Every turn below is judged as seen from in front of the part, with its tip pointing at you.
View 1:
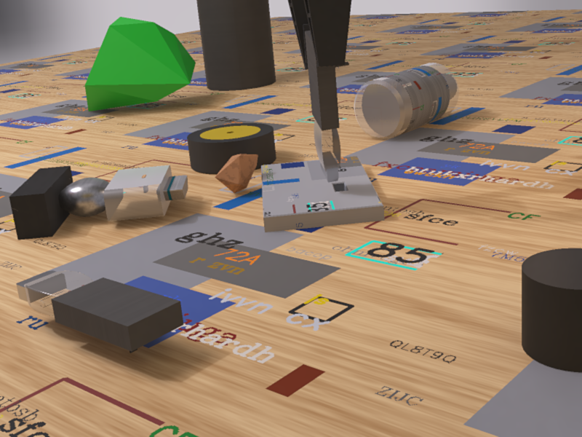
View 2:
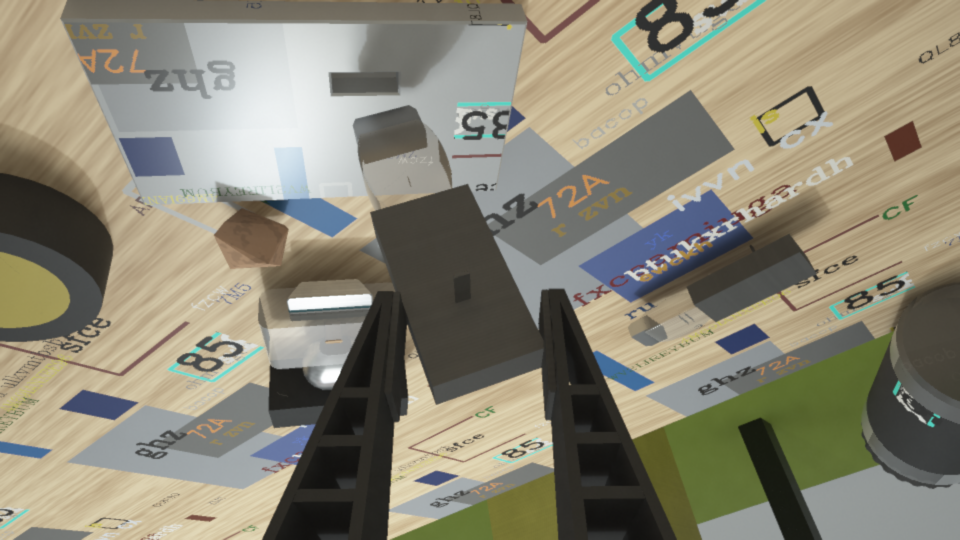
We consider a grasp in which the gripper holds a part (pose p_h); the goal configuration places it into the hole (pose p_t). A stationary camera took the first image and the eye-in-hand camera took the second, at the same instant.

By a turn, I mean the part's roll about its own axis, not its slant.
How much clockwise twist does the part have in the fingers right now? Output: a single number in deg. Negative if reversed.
-1

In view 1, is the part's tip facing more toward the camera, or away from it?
Away
